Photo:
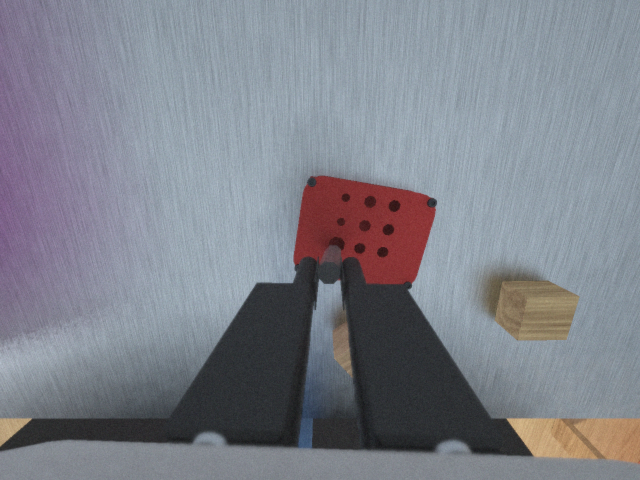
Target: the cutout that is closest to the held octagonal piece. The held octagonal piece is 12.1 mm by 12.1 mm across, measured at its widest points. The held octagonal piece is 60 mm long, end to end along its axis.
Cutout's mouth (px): (336, 244)
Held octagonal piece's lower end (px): (333, 253)
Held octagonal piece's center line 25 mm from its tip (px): (331, 259)
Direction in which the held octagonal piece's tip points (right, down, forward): [0.09, -0.12, 0.99]
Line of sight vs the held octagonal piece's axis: 10.4°
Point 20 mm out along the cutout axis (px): (338, 253)
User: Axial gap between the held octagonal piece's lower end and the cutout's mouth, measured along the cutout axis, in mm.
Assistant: Can't tell exactly at this size: roughly 0 to 9 mm. A closer look would help.
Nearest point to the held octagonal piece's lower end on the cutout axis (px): (337, 247)
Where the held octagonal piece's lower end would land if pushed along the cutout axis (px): (332, 250)
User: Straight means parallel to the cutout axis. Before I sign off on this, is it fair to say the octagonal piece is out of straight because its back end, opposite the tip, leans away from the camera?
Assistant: No
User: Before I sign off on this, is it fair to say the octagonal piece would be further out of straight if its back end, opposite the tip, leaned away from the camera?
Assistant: No
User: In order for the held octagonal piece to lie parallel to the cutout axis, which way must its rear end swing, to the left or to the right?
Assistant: Right
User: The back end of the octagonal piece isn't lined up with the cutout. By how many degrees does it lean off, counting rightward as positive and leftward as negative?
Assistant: -3.4°
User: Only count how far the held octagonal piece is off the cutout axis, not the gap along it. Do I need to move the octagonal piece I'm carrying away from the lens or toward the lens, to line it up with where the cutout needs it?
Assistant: I need to move it toward the lens.
